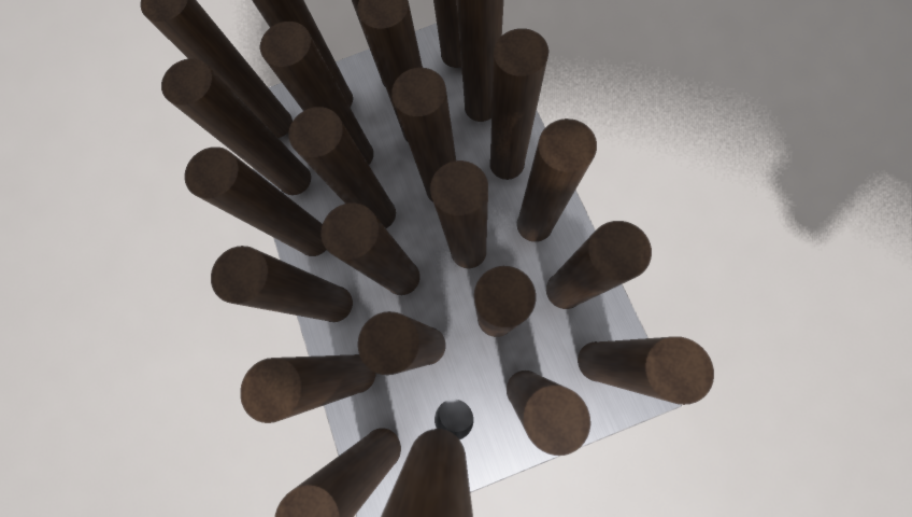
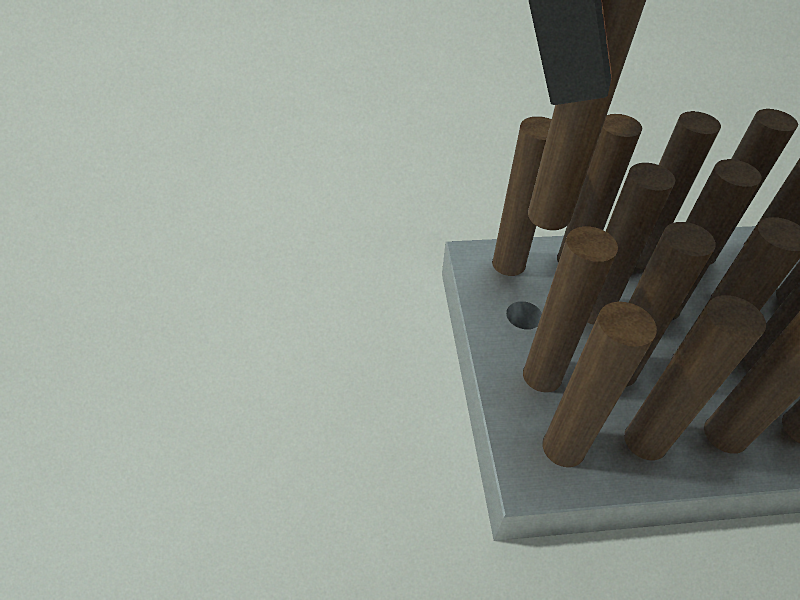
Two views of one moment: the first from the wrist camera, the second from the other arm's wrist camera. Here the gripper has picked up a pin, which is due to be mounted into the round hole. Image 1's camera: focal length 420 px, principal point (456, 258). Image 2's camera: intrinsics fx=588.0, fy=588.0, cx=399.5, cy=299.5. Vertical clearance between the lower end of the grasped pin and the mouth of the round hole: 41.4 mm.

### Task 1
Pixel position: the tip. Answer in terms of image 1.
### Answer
(437, 459)

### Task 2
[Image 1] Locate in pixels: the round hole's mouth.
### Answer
(454, 419)

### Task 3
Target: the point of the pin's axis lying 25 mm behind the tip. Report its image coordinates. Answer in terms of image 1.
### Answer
(430, 503)

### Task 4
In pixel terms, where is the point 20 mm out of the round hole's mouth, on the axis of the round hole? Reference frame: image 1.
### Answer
(448, 432)

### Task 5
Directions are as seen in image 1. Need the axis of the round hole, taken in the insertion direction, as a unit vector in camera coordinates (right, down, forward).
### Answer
[0.06, 0.21, 0.98]

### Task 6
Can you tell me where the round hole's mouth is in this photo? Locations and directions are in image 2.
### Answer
(524, 315)

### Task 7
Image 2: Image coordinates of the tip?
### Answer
(549, 214)

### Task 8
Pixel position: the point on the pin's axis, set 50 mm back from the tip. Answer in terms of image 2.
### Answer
(603, 35)

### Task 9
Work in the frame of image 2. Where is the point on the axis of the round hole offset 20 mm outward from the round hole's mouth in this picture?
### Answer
(537, 272)

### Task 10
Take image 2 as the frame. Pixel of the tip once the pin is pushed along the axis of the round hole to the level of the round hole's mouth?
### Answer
(521, 313)

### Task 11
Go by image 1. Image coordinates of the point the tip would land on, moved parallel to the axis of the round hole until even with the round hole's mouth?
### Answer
(452, 423)

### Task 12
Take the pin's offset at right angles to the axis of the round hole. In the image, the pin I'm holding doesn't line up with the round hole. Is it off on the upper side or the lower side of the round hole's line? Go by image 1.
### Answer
lower

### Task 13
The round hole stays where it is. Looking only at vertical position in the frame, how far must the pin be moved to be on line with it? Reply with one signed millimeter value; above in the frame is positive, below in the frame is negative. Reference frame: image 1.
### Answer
+1.1 mm

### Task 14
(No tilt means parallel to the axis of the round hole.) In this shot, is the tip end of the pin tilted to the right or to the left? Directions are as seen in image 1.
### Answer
It's tilted to the left.

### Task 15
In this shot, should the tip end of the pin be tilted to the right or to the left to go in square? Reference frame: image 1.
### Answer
It should be tilted to the right.
